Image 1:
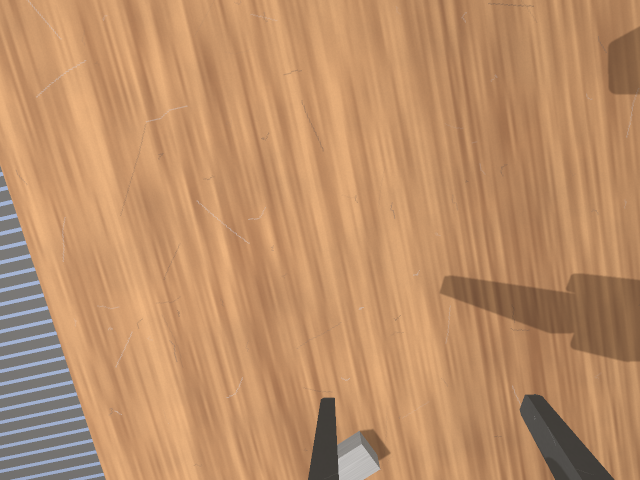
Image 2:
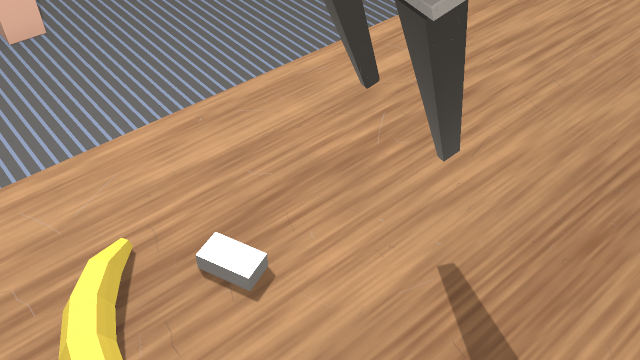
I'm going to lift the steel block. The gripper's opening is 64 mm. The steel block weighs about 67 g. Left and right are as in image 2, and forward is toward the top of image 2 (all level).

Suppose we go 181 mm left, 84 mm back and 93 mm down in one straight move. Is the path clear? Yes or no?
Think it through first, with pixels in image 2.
Path of the gripper's tip: [407, 116] to [54, 354]
Height above the table: 92 mm to -1 mm
After 172 mm, a finger hits the banana at [108, 262].
Answer: No
